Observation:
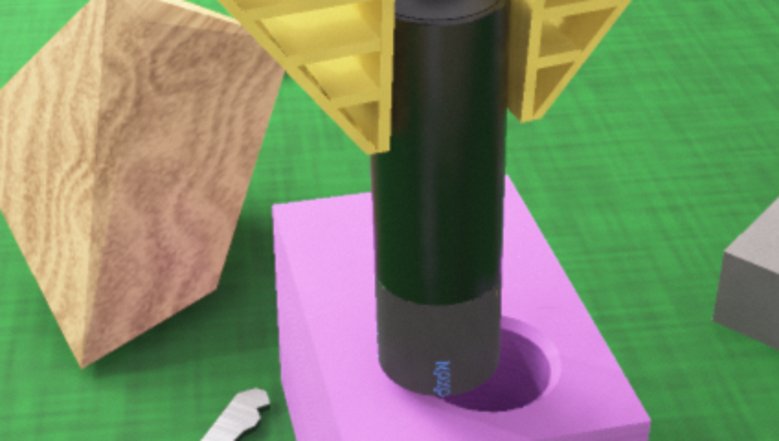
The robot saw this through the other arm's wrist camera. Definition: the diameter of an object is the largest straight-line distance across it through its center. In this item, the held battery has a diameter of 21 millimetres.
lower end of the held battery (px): (438, 354)
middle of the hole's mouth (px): (486, 360)
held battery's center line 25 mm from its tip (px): (438, 239)
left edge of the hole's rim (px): (421, 356)
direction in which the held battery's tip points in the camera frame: [0.04, 0.83, 0.56]
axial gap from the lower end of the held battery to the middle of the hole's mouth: 1.8 mm
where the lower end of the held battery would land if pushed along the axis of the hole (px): (438, 362)
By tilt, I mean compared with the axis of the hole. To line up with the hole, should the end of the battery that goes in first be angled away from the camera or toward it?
toward
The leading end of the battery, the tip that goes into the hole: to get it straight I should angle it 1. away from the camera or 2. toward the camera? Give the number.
2
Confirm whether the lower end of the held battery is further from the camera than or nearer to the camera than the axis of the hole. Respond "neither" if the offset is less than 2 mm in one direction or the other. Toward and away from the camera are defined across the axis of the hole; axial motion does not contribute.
neither
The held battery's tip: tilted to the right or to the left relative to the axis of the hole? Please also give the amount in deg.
1.5° right
